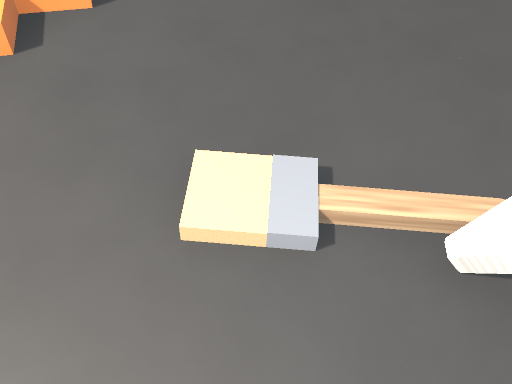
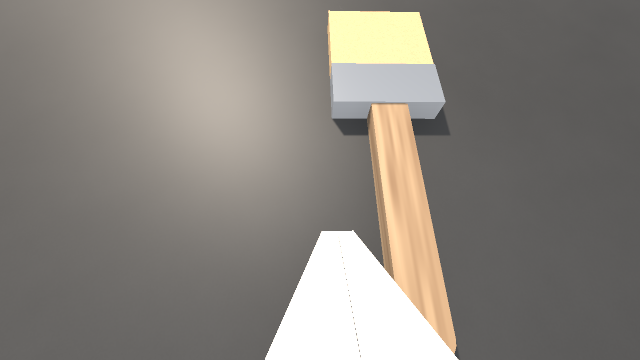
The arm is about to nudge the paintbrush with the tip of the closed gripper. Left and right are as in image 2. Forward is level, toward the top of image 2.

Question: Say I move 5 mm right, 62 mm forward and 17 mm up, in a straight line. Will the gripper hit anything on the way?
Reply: No.

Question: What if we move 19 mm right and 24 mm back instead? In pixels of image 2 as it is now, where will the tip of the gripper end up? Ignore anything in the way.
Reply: (390, 314)

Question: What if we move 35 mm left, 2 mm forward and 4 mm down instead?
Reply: (249, 242)

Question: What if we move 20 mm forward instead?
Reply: (335, 198)

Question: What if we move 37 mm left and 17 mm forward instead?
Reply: (247, 202)
